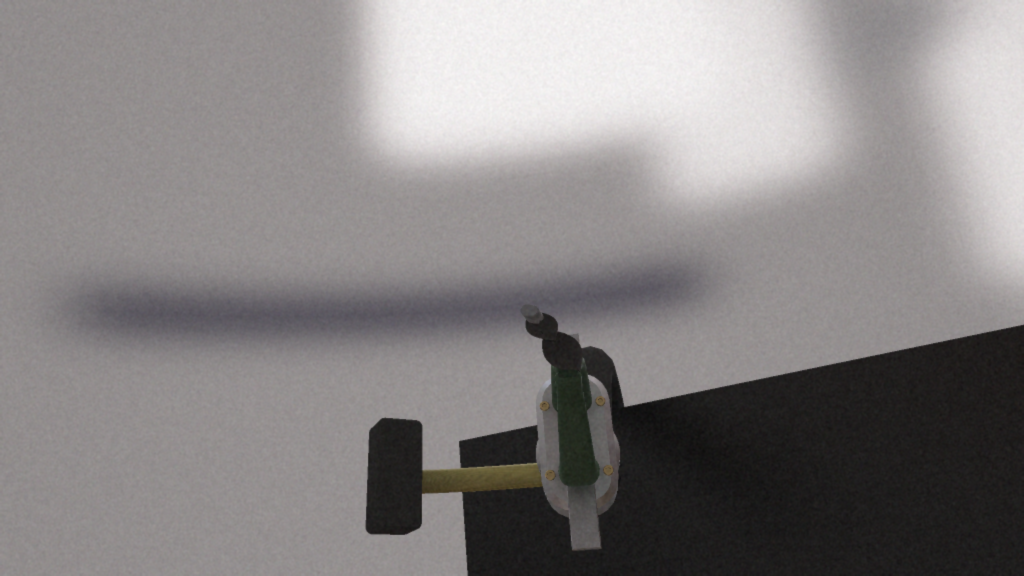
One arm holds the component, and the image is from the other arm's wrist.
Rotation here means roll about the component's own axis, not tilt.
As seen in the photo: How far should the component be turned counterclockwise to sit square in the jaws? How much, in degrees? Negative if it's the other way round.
16
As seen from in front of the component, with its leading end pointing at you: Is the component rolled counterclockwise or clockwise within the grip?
Clockwise
